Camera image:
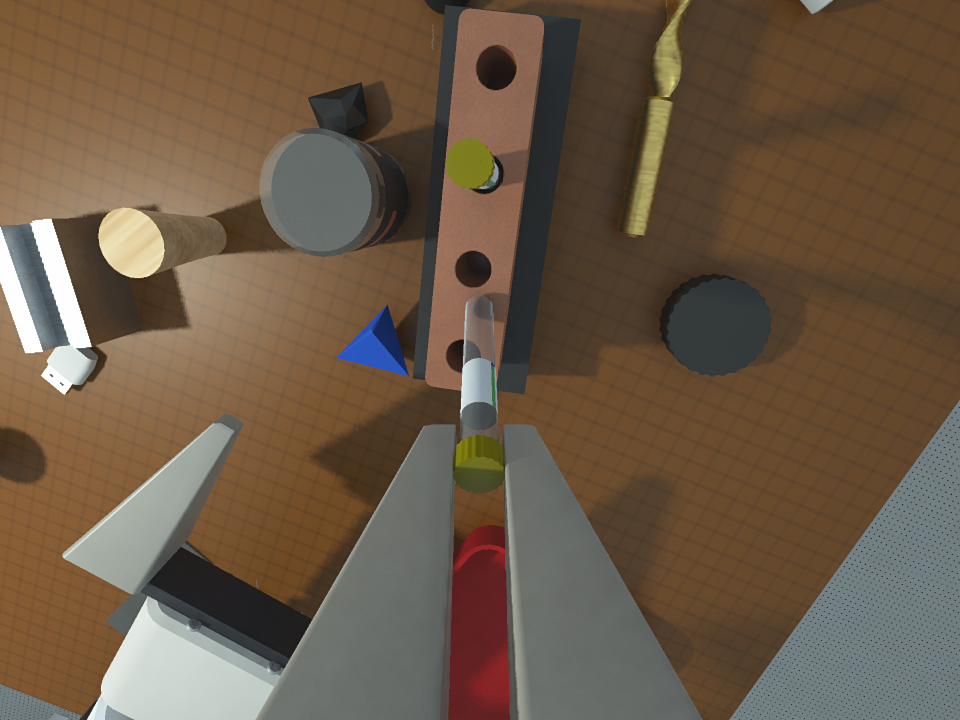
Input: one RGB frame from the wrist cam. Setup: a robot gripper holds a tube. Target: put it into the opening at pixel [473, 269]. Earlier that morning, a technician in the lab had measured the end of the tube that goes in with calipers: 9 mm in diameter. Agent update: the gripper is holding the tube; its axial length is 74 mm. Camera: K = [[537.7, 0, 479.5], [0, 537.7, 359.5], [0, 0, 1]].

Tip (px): (479, 306)
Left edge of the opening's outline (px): (455, 269)
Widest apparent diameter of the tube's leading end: 25 px
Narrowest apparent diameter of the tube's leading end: 22 px
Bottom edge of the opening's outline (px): (473, 287)
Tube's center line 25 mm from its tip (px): (479, 348)
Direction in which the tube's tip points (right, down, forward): [0.00, -0.57, 0.82]
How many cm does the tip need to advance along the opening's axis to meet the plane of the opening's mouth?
Can't tell exactly from nearly end-on: probably 0.00 to 1.70 cm. A side view would settle it.
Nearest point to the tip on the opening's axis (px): (472, 270)
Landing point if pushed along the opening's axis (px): (479, 305)
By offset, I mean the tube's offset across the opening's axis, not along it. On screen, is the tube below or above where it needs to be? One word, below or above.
below
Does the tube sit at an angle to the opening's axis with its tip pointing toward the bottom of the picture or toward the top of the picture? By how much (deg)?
Up, 19°
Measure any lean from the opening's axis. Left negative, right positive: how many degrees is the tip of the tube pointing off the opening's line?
-5°
